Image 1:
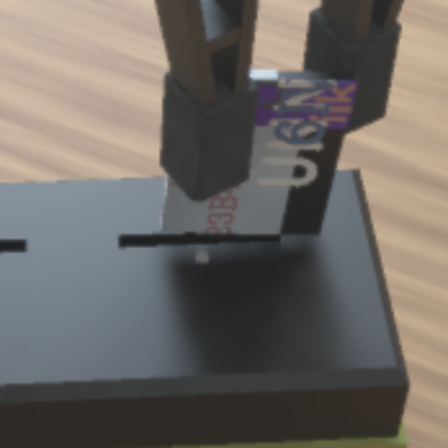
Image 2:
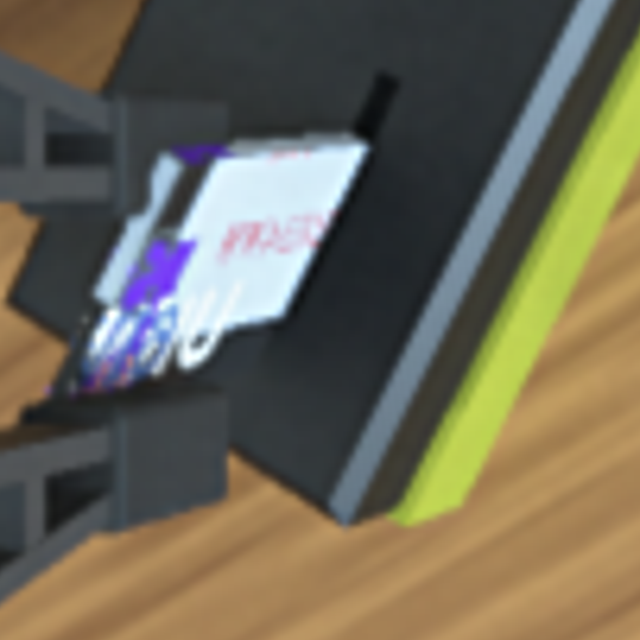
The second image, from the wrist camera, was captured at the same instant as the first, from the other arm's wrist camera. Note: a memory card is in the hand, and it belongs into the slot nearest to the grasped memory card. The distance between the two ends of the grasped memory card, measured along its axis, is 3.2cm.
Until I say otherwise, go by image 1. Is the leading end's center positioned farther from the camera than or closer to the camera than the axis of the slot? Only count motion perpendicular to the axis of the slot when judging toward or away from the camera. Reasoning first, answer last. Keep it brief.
Image 1: leading end at [239, 229], slot at [199, 238]
Image 2: leading end at [300, 253], slot at [333, 194]
Let g be the gap along the axis, d the offset away from image 1's camera, and s the offset to the right in image 1
s ≈ 5.9 mm
In image 1 it looks 1.8 mm out along the axis: 0.66 g + 0.75 d - 0.01 s = 1.8
In image 2 it looks 3.2 mm out along the axis: 0.42 g - 0.69 d + 0.59 s = 3.2
Solving: g = 1.4 mm, d = 1.3 mm
Answer: Farther

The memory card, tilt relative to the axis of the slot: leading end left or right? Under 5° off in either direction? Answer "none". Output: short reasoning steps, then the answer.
Leading end at [239, 229]
30 mm back along its center line: [267, 84]
If it were straight, that would be at [254, 83]
The difference has a component of 13.5 px right
At about 7.34 px/mm, that's 13.5 / 7.34 = 1.8 mm
Its tail end leans asin(1.8 / 30) = 3° that way, so its leading end points left
Answer: none

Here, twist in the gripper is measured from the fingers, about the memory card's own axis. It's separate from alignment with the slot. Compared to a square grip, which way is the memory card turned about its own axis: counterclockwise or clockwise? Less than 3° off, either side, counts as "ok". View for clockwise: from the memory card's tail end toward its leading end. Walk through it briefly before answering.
Across its leading end, its midline runs from [159, 226] to [318, 231]
Square in the fingers, that would run from [173, 258] to [303, 201]
So it's rolled about 31° clockwise
Answer: Clockwise

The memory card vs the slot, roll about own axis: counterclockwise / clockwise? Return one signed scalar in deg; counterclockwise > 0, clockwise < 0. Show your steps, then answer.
Across its leading end, its midline runs from [159, 226] to [318, 231]
Matched to the slot, that would run from [160, 229] to [318, 229]
So it's rolled about 2° clockwise
Answer: -2
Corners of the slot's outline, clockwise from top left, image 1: [117, 235], [279, 228], [281, 241], [118, 248]
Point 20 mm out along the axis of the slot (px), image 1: [206, 144]
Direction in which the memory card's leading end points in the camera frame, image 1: [-0.06, 0.68, 0.73]
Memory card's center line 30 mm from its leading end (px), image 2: [122, 287]
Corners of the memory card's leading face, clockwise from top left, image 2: [348, 133], [366, 145], [253, 369], [235, 357]
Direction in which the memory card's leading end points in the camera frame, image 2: [0.41, -0.03, 0.91]
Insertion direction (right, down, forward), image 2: [0.38, 0.02, 0.92]
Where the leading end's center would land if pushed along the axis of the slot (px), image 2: [307, 252]
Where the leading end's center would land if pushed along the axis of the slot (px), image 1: [238, 235]

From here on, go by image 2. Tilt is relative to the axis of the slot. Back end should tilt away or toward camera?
toward

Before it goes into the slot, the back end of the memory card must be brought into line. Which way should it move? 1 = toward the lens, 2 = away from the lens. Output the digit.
1
